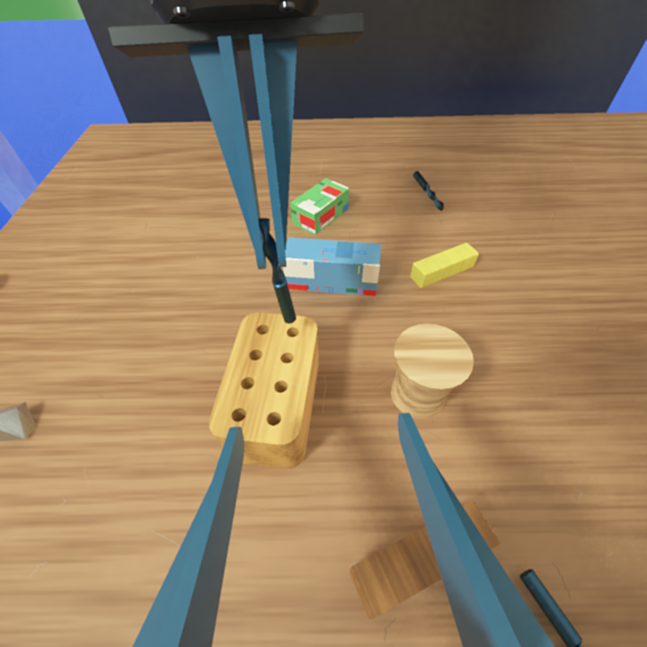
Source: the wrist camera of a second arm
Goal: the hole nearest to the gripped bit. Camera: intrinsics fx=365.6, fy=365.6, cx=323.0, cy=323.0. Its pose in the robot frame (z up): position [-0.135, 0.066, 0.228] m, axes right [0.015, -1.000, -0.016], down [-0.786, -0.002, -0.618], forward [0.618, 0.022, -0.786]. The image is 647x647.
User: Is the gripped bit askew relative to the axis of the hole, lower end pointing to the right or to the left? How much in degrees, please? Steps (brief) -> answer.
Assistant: Lower end at [290, 319]
50 mm back along its center line: [269, 247]
If it were straight, that would be at [280, 251]
The difference has a component of 10.5 px to the left
At about 2.18 px/mm, that's 10.5 / 2.18 = 4.8 mm
Its back end leans asin(4.8 / 50) = 6° that way, so its lower end points to the right
Answer: 6 degrees right

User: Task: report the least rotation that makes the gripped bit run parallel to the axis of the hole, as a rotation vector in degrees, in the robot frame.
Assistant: [6, -4, 0]

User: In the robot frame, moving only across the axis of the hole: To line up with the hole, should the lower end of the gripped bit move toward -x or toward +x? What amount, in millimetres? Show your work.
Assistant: Move to the right ≈ 0.4 mm, along [0.18, -0.98, 0.00]
Move further from the camera ≈ 2.9 mm, along [0.98, 0.18, 0.00]
x: 0.4 × 0.18 + 2.9 × 0.98 = 2.9 mm
Answer: 2.9 mm +x

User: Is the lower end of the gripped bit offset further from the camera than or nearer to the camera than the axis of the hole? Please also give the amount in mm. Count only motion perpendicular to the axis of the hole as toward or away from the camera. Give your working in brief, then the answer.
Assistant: Lower end at [290, 319], hole at [292, 332]
Gap along the axis ≈ 15.6 mm
Pushed straight in, it lands at [292, 336]
Its miss has a component of 3.8 px nearer to the camera
Scale that way ≈ 1.33 px/mm
Offset = 3.8 / 1.33 = 2.9 mm
Answer: 2.9 mm nearer

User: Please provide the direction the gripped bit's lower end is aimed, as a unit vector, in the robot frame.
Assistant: [-0.07, -0.11, -0.99]

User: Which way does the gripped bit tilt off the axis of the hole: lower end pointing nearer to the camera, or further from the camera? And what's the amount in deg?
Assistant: 5 degrees nearer

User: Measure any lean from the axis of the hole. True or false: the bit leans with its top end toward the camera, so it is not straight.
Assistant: False
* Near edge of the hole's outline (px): [293, 337]
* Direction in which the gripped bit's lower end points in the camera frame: [0.12, 0.66, 0.74]
